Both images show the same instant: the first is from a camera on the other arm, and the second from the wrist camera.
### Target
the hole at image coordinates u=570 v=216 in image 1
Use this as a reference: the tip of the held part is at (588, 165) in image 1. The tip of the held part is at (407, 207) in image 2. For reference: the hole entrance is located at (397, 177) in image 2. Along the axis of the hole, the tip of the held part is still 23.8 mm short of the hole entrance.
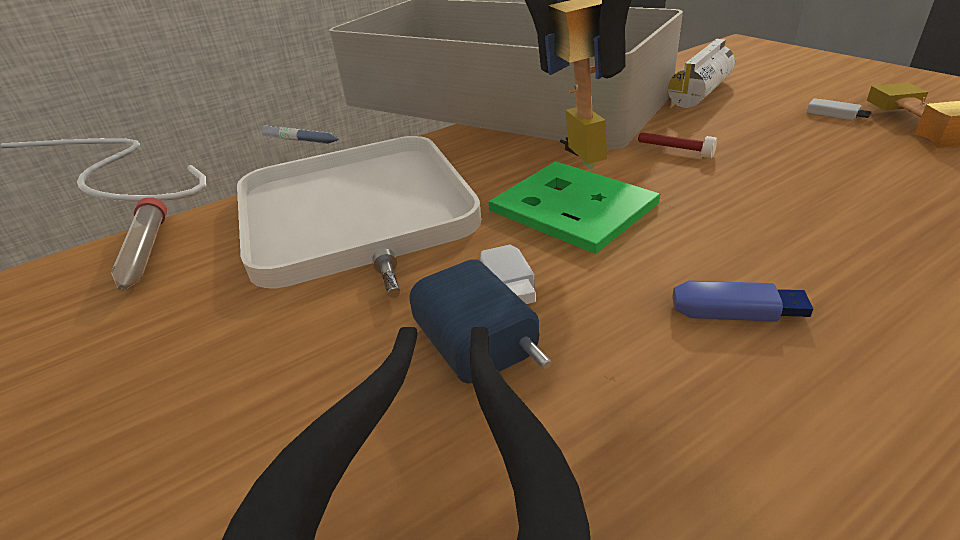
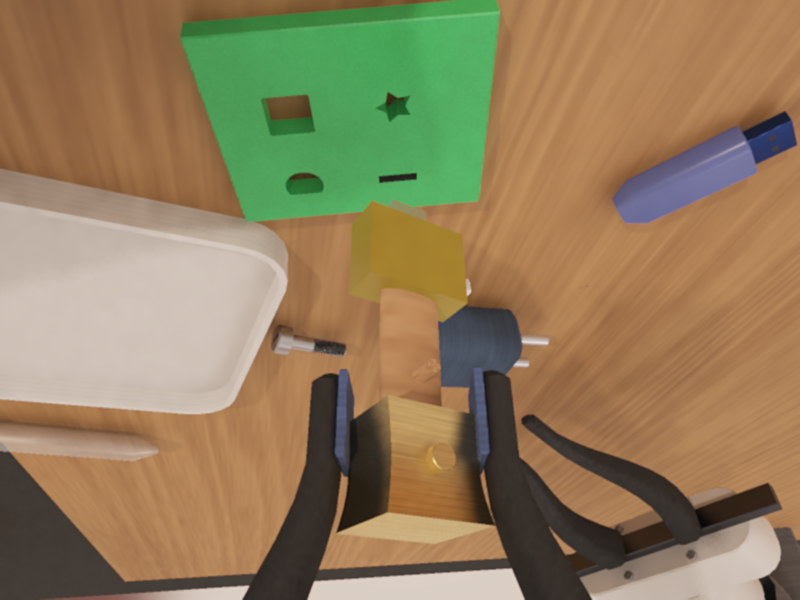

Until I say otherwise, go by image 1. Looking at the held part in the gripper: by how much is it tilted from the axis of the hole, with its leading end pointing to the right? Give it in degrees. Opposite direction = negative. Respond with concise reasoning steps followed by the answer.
Leading end at (588, 165)
50 mm back along its center line: (581, 65)
If it were straight, that would be at (592, 64)
The difference has a component of 10.4 px to the left
At about 2.24 px/mm, that's 10.4 / 2.24 = 4.6 mm
Its rear end leans asin(4.6 / 50) = 5° that way, so its leading end points to the right
Answer: +5
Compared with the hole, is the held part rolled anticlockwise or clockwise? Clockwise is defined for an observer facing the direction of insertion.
clockwise
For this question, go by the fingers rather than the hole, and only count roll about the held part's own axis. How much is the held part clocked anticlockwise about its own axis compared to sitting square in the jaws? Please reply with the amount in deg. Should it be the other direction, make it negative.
-32
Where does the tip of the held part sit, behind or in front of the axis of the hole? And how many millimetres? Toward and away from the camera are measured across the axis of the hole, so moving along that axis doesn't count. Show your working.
Image 1: leading end at (588, 165), hole at (570, 216)
Image 2: leading end at (407, 207), hole at (397, 177)
Let g be the gap along the axis, d the offset away from image 1's camera, and s the offset to the right in image 1
s ≈ 7.9 mm
In image 1 it looks 25.7 mm out along the axis: 0.86 g + 0.52 d - 0.01 s = 25.7
In image 2 it looks 7.4 mm out along the axis: 0.7 g - 0.61 d - 0.37 s = 7.4
Solving: g = 23.7 mm, d = 10.3 mm
Answer: 10.3 mm behind
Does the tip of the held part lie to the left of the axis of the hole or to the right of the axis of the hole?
right
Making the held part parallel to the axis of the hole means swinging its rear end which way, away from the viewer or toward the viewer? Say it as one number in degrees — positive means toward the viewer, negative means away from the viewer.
+1
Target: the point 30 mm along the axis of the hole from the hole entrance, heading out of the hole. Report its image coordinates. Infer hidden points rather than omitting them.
(571, 163)
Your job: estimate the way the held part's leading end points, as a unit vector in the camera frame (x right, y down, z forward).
[0.17, 0.81, 0.57]
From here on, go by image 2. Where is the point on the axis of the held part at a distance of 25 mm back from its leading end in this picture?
(409, 292)
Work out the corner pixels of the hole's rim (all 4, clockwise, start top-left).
(378, 176), (416, 172), (416, 179), (379, 183)
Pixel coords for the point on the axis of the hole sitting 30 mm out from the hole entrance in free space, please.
(408, 259)
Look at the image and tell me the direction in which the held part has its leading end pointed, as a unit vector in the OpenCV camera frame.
[-0.01, -0.85, 0.53]
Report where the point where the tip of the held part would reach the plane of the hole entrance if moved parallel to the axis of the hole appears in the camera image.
(398, 142)
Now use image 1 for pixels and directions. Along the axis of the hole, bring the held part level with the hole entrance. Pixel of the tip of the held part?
(586, 206)
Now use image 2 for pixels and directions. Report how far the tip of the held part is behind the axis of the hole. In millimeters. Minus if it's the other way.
-13.0
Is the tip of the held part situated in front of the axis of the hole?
yes
